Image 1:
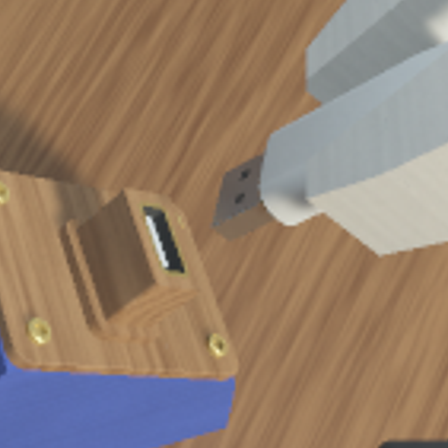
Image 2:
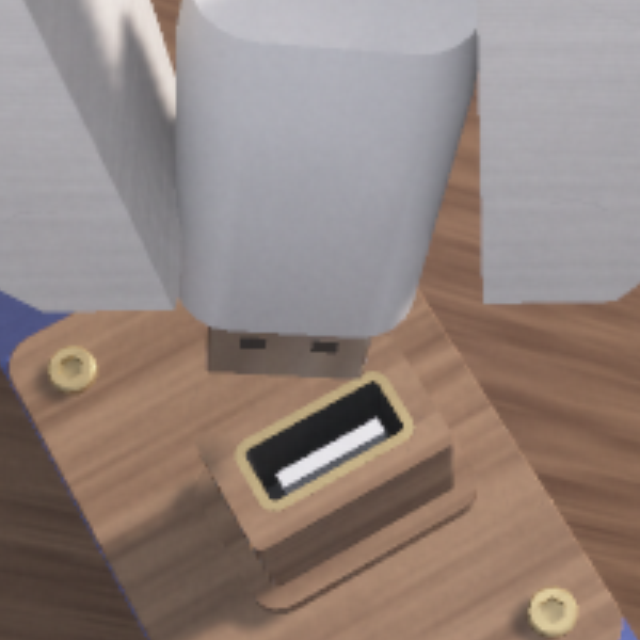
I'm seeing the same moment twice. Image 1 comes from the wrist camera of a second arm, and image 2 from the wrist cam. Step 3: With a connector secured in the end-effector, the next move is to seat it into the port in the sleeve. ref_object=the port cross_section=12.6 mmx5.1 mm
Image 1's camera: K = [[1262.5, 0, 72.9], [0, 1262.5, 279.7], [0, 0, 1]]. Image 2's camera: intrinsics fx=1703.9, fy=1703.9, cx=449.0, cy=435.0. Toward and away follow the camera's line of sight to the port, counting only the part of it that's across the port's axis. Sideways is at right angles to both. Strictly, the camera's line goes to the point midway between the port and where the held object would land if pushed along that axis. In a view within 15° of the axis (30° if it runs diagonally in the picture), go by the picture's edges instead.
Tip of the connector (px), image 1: (226, 207)
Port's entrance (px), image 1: (163, 239)
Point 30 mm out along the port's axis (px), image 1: (293, 137)
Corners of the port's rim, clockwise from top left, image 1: (141, 205), (162, 209), (186, 273), (164, 270)
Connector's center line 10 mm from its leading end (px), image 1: (272, 184)
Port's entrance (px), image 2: (324, 440)
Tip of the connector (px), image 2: (284, 350)
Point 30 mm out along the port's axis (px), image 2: (286, 300)
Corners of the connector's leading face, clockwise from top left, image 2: (207, 320), (362, 329), (361, 381), (205, 373)
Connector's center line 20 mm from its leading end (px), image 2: (303, 222)
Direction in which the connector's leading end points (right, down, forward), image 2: [-0.15, 0.38, 0.91]
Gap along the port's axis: 11 mm
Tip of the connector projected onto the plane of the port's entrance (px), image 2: (298, 397)
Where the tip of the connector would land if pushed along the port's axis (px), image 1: (181, 241)
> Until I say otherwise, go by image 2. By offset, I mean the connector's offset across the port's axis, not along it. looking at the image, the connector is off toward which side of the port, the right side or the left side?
the left side
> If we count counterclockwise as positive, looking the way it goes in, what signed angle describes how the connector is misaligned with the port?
-30°
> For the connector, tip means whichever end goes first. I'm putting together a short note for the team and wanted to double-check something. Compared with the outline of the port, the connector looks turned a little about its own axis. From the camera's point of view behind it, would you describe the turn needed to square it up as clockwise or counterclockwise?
Counterclockwise
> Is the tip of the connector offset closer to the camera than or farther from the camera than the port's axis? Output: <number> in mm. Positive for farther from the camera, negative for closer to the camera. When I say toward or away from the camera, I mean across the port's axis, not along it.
4
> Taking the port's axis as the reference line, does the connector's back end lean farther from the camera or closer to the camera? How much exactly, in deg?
2° farther
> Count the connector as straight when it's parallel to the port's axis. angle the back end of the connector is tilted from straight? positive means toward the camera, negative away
-2°
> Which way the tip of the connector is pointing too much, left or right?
It points too much to the left.
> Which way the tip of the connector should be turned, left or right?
It should be turned to the right.
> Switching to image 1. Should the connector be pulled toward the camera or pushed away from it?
pulled
